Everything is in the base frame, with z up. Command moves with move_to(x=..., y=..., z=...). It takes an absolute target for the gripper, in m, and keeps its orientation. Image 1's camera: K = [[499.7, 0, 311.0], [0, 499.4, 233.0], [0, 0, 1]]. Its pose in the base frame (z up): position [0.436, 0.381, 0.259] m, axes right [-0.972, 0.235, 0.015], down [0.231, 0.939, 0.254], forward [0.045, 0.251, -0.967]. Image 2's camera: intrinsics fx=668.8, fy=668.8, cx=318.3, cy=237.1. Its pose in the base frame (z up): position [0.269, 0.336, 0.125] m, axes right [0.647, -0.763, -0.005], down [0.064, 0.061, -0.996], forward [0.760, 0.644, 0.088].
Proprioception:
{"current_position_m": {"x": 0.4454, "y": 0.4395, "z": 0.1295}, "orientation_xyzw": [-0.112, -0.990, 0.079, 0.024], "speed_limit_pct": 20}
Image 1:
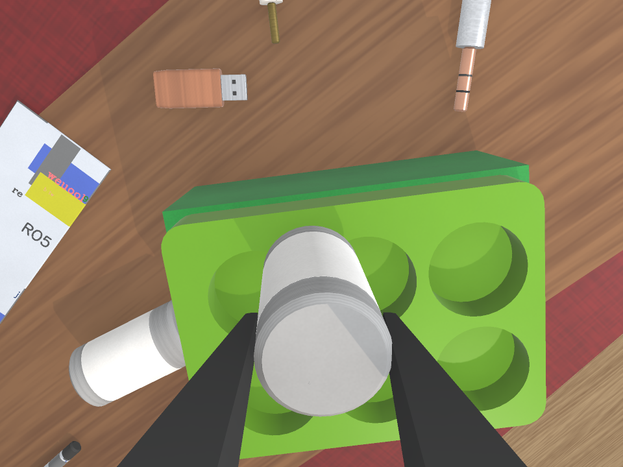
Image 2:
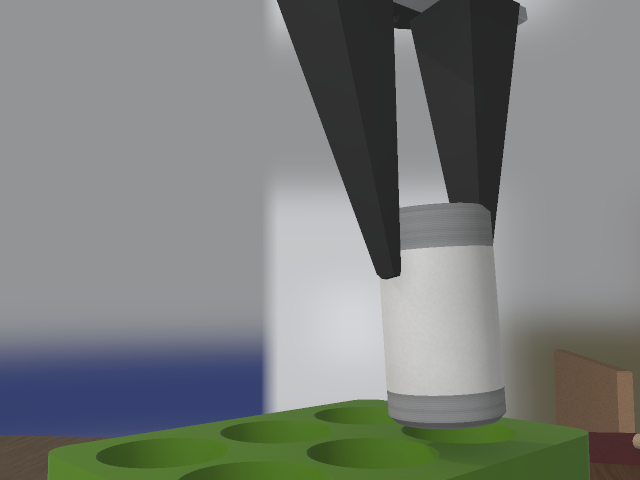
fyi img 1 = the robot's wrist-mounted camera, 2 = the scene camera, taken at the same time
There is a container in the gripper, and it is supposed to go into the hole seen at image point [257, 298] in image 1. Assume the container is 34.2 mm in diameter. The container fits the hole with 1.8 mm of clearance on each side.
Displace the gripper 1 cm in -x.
move_to(x=0.4354, y=0.4395, z=0.1295)

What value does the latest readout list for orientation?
[-0.112, -0.990, 0.079, 0.024]
